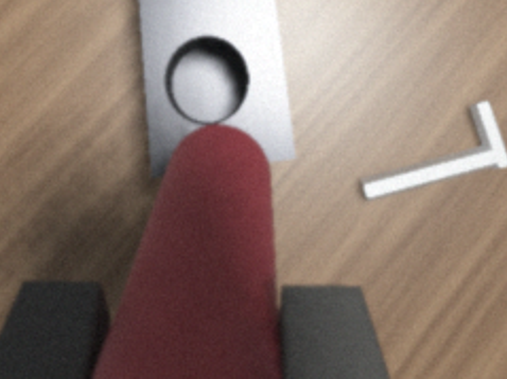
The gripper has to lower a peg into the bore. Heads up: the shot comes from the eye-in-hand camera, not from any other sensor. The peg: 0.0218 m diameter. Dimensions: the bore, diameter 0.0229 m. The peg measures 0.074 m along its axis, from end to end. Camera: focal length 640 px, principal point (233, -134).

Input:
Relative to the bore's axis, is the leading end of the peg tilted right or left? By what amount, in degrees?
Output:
right, 4 degrees
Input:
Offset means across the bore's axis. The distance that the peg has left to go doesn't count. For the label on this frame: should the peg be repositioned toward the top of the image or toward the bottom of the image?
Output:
Top
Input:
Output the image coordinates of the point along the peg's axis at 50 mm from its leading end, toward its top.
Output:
(196, 336)
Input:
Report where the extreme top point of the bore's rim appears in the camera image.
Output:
(207, 35)
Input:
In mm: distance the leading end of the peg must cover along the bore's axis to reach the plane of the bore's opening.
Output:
Can't tell exactly when looking along the axis: about 16 to 35 mm. A look from the side would settle it.
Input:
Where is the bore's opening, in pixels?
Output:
(207, 78)
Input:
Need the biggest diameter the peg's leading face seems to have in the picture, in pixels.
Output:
107 px
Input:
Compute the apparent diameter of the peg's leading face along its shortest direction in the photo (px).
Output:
103 px
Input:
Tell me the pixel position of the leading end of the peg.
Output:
(219, 177)
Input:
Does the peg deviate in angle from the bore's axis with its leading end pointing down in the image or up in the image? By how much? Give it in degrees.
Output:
up, 17 degrees
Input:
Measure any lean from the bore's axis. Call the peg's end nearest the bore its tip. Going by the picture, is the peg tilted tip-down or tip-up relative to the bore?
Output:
tip-up
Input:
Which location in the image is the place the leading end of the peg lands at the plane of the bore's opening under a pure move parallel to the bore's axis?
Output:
(217, 164)
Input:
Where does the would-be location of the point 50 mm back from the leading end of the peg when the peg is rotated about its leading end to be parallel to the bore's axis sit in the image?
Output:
(222, 215)
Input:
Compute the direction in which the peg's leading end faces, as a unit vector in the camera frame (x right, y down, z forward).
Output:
[0.04, 0.07, 1.00]
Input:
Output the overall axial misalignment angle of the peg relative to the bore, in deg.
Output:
17 degrees
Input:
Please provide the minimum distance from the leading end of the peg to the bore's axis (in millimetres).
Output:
21.0 mm
